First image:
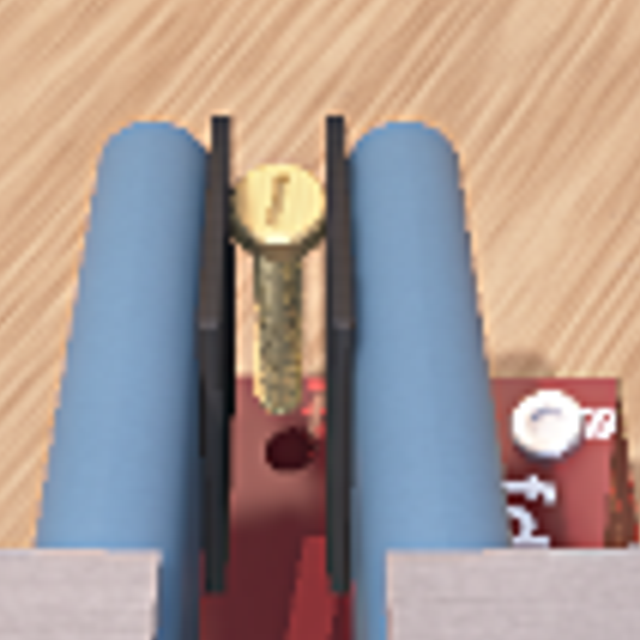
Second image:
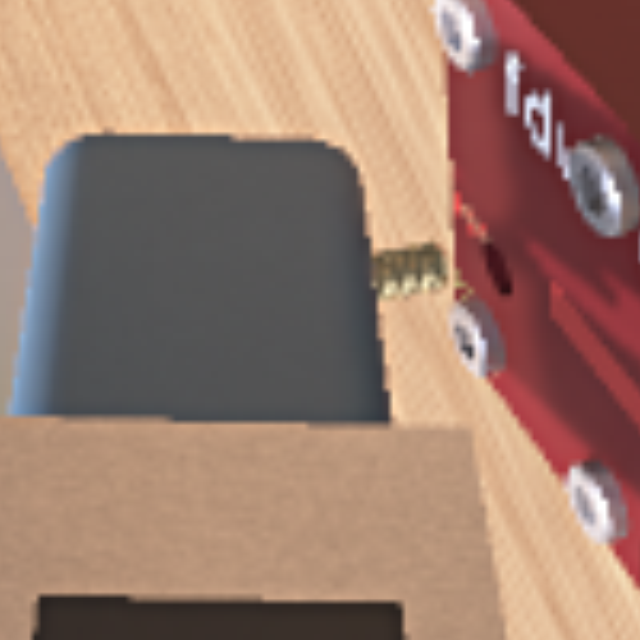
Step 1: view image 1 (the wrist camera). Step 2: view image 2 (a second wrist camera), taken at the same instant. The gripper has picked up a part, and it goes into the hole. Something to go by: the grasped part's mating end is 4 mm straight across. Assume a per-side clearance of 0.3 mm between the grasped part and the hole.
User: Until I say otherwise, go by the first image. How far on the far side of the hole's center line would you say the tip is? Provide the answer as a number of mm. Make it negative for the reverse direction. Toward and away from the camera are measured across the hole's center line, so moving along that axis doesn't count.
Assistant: +3.3

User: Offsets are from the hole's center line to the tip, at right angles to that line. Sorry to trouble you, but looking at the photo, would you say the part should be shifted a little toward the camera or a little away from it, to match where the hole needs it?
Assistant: toward

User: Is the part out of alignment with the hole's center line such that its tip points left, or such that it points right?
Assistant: left

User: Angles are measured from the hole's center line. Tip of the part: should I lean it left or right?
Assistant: Right.

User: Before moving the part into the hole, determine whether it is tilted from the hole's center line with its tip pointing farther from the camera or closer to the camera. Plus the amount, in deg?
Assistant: farther, 5°

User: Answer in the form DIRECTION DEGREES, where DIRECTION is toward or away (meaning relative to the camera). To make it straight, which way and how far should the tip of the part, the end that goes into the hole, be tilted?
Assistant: toward 5
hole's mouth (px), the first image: (290, 450)
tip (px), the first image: (280, 396)
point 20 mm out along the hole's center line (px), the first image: (237, 318)
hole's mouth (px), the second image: (497, 269)
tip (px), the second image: (437, 265)
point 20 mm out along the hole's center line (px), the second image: (259, 359)
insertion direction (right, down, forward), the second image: [0.92, -0.31, 0.24]
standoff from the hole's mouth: 3.5 mm
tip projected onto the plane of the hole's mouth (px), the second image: (477, 250)
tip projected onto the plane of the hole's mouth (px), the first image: (288, 417)

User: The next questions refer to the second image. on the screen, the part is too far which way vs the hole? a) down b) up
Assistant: b

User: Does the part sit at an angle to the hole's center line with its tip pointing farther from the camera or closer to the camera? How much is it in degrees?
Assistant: Can't tell exactly from this view: somewhere between 3° closer and 28° farther. I'd look again from closer, or from another side.
